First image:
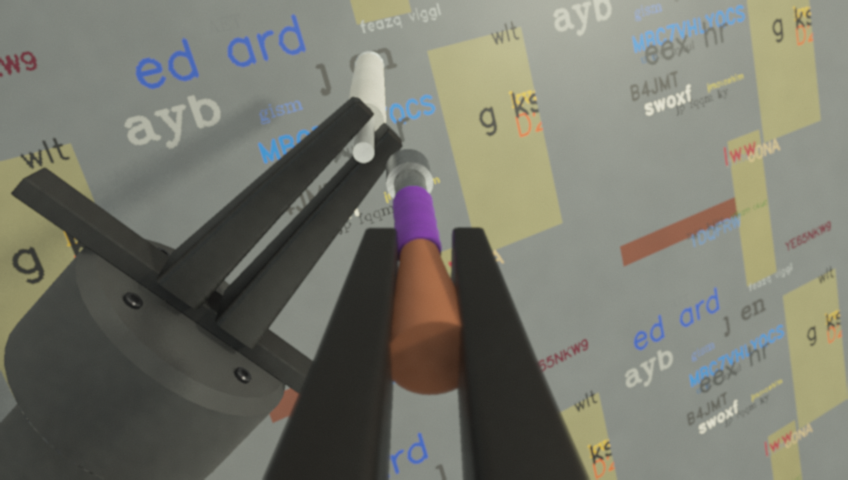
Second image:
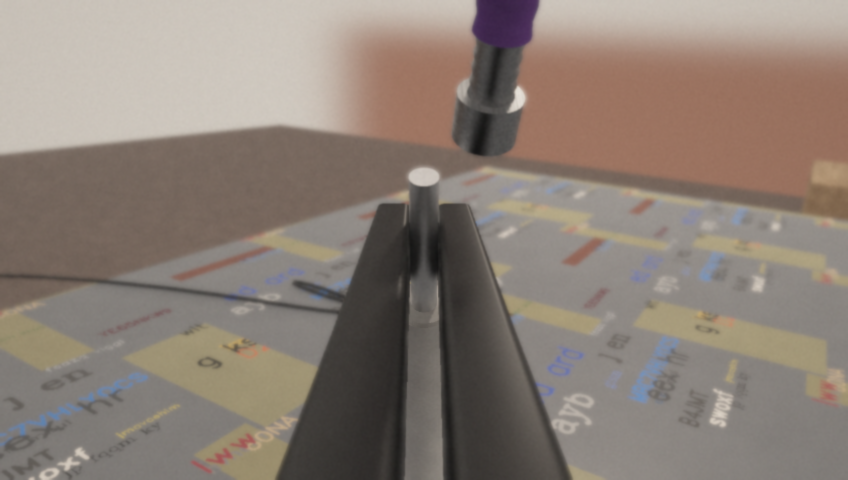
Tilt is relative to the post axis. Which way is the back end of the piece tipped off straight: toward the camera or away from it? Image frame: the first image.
The back end is tipped away from the camera.

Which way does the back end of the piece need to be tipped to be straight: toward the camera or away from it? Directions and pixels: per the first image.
The back end needs to be tipped toward the camera.

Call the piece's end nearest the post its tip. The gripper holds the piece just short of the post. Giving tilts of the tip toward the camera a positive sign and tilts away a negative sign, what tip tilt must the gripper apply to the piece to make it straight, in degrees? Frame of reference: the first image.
-6°

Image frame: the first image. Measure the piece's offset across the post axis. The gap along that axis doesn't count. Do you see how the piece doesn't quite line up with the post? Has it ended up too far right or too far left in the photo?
It's ended up too far right.

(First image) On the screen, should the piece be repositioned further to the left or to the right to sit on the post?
It should be repositioned further to the left.

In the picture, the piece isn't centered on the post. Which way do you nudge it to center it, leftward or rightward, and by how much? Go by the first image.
Leftward, 10.7 mm

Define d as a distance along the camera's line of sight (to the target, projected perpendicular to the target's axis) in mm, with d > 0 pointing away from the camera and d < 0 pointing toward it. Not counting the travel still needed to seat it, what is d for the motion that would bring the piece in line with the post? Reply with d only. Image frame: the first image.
-3.3

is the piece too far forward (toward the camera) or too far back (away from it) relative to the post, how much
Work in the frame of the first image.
too far back, 3.3 mm

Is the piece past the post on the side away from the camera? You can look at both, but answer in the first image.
Yes
